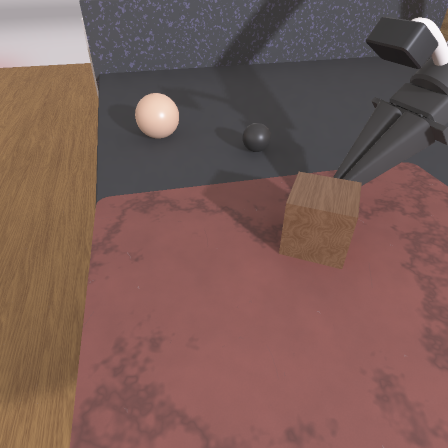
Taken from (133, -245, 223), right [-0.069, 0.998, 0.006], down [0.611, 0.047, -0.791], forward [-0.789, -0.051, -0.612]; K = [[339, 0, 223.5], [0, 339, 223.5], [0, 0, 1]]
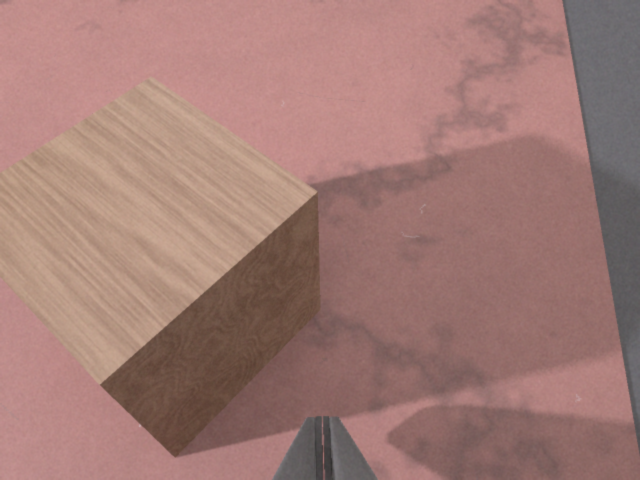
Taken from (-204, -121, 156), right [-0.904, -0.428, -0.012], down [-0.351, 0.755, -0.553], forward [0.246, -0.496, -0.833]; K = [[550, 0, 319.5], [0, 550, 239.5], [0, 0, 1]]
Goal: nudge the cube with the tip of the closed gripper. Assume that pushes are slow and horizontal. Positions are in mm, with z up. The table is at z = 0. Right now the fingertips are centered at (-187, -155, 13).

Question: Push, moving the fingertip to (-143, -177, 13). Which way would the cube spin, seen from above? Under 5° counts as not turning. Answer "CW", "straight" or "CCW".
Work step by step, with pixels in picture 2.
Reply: The push goes from (322, 430) to (222, 294).
In picture 2, it goes mostly up.
The center of mass is at (163, 269). Projected to the push's height, it's at (177, 298).
The push's line passes right of the center of mass.
Pushing up, right of the center of mass, turns it counterclockwise.
Answer: CCW
